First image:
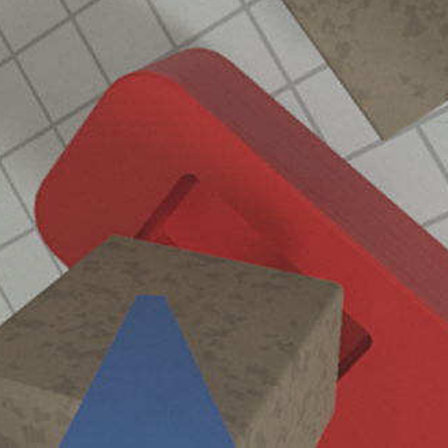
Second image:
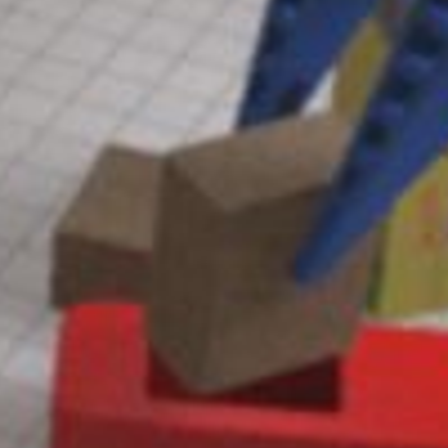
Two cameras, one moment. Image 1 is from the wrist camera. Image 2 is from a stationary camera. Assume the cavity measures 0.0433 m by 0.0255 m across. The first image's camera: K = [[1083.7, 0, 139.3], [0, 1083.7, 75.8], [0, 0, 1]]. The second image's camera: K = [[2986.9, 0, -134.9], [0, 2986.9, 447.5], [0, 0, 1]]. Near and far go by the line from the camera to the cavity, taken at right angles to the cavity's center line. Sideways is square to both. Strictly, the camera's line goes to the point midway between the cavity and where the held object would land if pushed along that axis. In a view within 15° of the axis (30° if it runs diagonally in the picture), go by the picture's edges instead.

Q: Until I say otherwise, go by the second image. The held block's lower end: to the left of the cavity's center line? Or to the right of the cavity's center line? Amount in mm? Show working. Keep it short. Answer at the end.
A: Leading end at (248, 341), cavity at (244, 372)
Gap along the axis ≈ 8.9 mm
Pushed straight in, it lands at (244, 373)
Its miss has a component of 0.5 px to the right
Scale that way ≈ 4.53 px/mm
Offset = 0.5 / 4.53 = 0.1 mm
Answer: right, 0.1 mm
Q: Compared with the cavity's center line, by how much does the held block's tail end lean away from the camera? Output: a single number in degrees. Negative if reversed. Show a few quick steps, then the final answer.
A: Leading end at (248, 341)
30 mm back along its center line: (265, 231)
If it were straight, that would be at (261, 229)
The difference has a component of 2.0 px nearer to the camera
At about 2.62 px/mm, that's 2.0 / 2.62 = 0.8 mm
Its tail end leans asin(0.8 / 30) = 2° that way, so its leading end points further from the camera
Answer: -2
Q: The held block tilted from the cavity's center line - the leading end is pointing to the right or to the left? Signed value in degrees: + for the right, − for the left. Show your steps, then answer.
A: Leading end at (248, 341)
30 mm back along its center line: (265, 231)
If it were straight, that would be at (261, 229)
The difference has a component of 5.1 px to the right
At about 4.7 px/mm, that's 5.1 / 4.7 = 1.1 mm
Its tail end leans asin(1.1 / 30) = 2° that way, so its leading end points to the left
Answer: -2
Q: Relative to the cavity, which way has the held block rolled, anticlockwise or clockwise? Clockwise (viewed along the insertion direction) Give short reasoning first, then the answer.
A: Across its leading end, its midline runs from (168, 365) to (327, 318)
Matched to the cavity, that would run from (155, 331) to (342, 351)
So it's rolled about 34° anticlockwise
Answer: anticlockwise
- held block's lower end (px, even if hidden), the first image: (218, 321)
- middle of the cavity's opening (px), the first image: (238, 300)
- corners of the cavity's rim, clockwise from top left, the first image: (187, 168), (377, 340), (288, 431), (113, 263)
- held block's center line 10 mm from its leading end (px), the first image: (195, 348)
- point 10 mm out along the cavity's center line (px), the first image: (217, 322)
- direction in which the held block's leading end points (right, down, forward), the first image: [0.43, -0.24, 0.87]
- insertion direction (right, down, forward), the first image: [0.44, -0.19, 0.88]
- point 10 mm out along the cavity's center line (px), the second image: (248, 336)
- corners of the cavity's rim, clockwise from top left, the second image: (150, 331), (342, 346), (342, 415), (144, 399)
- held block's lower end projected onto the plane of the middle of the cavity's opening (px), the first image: (237, 302)
